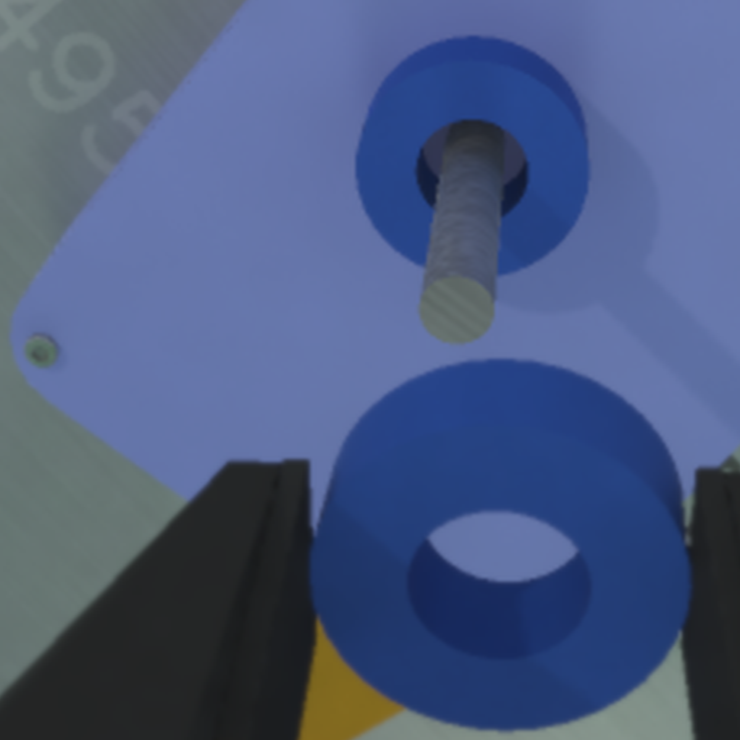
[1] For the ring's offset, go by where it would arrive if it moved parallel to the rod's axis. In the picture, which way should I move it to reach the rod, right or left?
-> left
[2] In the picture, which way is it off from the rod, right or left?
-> right
